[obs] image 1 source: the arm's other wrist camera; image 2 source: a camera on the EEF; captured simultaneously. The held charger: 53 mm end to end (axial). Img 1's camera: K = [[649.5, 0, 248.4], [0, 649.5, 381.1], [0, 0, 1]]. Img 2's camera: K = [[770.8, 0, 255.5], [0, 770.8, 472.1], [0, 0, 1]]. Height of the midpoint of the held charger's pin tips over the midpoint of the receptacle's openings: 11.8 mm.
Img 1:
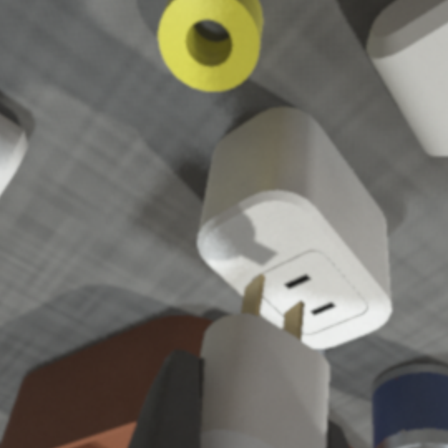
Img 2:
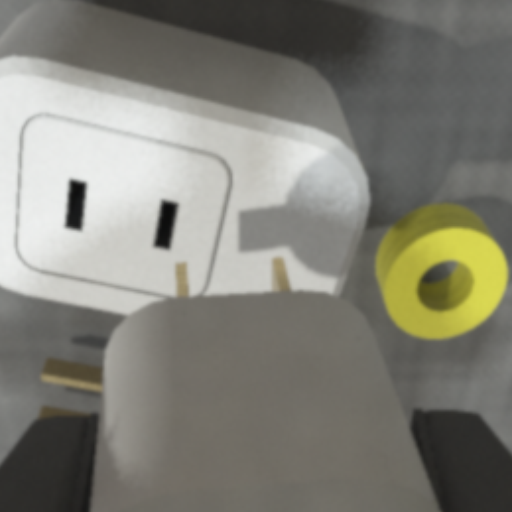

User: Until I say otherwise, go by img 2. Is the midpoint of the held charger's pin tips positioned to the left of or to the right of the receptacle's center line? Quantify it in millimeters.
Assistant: right, 15.6 mm
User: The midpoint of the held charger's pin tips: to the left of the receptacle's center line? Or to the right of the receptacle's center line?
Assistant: right
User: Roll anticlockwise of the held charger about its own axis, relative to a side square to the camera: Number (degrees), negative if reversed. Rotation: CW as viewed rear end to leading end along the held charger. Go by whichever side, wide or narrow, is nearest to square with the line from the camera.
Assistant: -5.0
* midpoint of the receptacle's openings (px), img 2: (121, 215)
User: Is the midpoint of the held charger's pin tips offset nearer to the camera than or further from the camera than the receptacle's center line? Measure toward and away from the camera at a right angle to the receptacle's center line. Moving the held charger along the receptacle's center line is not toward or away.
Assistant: further
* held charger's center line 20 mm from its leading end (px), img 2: (241, 365)
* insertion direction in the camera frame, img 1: [0.08, -0.81, 0.58]
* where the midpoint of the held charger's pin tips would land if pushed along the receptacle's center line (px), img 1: (277, 260)
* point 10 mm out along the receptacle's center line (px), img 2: (114, 247)
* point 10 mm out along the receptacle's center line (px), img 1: (309, 323)
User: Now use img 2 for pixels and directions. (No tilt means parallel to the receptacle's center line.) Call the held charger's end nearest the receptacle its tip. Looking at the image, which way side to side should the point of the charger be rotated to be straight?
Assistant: Right
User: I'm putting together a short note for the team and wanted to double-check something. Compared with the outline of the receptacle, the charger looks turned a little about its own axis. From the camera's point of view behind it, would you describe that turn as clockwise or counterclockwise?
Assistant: Counterclockwise
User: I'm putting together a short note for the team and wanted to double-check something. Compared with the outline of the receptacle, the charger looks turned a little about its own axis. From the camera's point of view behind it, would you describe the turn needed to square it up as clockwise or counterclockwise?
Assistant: Clockwise
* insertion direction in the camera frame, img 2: [-0.04, -0.67, 0.74]
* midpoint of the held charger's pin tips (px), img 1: (275, 293)
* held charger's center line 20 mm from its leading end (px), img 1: (267, 355)
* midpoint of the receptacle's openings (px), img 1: (310, 295)
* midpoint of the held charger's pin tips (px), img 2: (230, 280)
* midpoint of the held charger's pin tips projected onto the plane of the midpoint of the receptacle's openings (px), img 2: (229, 240)
